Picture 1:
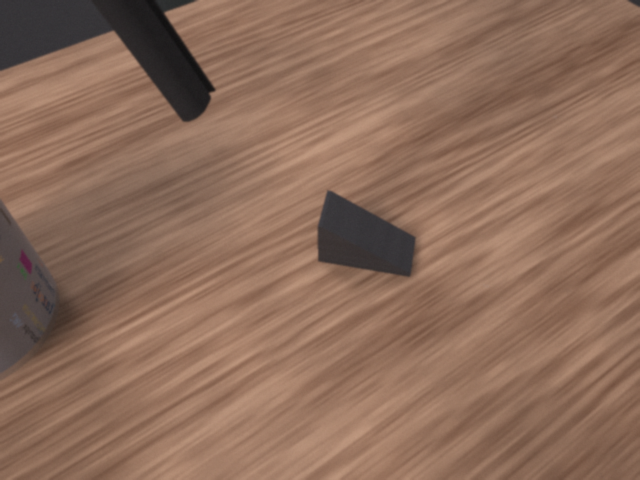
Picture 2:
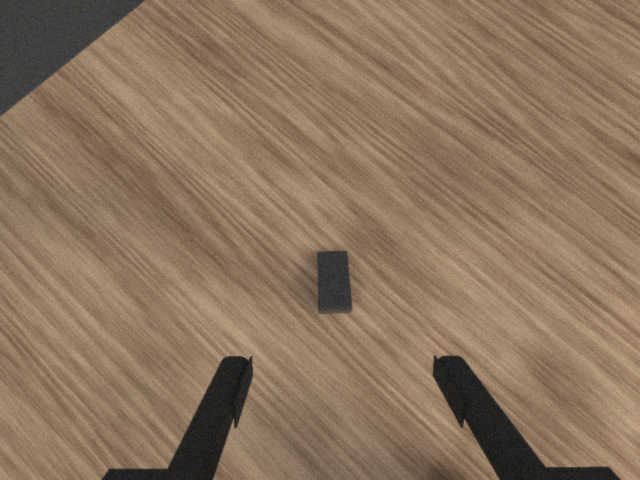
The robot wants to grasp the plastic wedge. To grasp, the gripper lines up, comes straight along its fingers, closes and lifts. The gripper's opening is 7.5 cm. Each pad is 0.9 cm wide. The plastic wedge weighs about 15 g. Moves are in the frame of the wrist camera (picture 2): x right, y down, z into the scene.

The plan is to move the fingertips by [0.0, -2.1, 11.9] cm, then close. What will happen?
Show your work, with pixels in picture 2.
Open fingertips: [281, 284] and [386, 284]
Their height above the table: 1.0 cm
Way in: clear.
The fingers overlap it by 1.9 cm from their tips.
Width at the pads: 2.2 cm
Once gripped, the pads press on it head-on.
Weight: about 15 g
Center of mass: [333, 288]
The pads can hold that.
Answer: It's held firmly, and lifts cleanly.

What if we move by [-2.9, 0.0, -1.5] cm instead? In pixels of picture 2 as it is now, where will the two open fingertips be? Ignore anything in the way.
[170, 378] and [368, 377]

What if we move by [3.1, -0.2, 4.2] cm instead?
[325, 336] and [469, 335]

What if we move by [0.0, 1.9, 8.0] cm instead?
[274, 356] and [396, 356]
